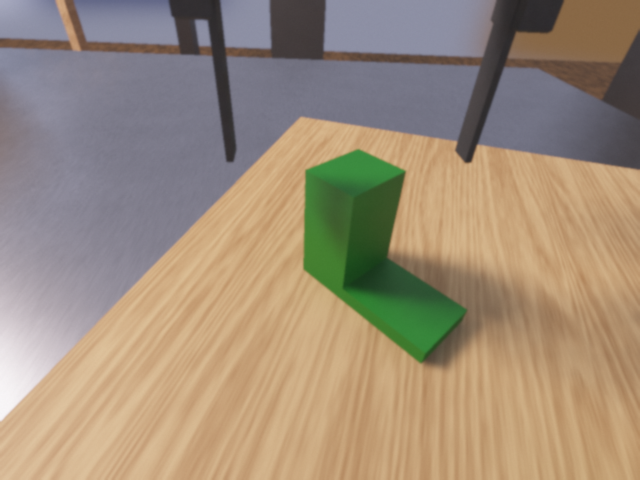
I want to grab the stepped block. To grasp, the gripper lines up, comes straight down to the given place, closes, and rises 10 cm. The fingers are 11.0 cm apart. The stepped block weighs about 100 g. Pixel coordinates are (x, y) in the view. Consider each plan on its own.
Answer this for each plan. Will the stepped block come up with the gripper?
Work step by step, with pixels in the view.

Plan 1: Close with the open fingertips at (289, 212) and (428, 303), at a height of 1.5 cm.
Way in: clear.
The fingers overlap it by 5.5 cm from their tips.
Width at the pads: 3.2 cm
Once gripped, the pads press on it head-on.
Weight: about 100 g
Center of mass: (359, 239), 0.9 cm horizontally from the middle of where it's gripped
The pads can hold that.
Answer: Yes

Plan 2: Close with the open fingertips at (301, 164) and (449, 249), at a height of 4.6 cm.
Way in: clear.
The fingers overlap it by 2.3 cm from their tips.
Width at the pads: 3.2 cm
Once gripped, the pads press on it head-on.
Weight: about 100 g
Center of mass: (359, 239), 1.4 cm horizontally from the middle of where it's gripped
The pads can hold that.
Answer: Yes

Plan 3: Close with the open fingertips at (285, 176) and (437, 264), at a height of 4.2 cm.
Way in: clear.
The fingers overlap it by 2.7 cm from their tips.
Width at the pads: 3.3 cm
Once gripped, the pads press on it head-on.
Weight: about 100 g
Center of mass: (359, 239), 0.9 cm horizontally from the middle of where it's gripped
The pads can hold that.
Answer: Yes
